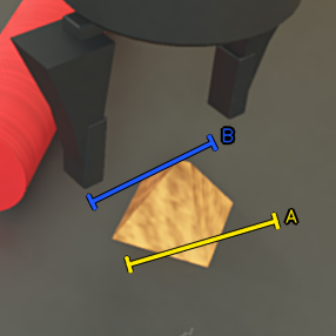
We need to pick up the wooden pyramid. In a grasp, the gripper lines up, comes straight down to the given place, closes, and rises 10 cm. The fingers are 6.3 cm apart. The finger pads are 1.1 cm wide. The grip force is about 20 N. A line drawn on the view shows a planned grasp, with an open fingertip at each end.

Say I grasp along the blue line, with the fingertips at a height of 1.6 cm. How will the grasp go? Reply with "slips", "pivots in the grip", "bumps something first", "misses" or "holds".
slips
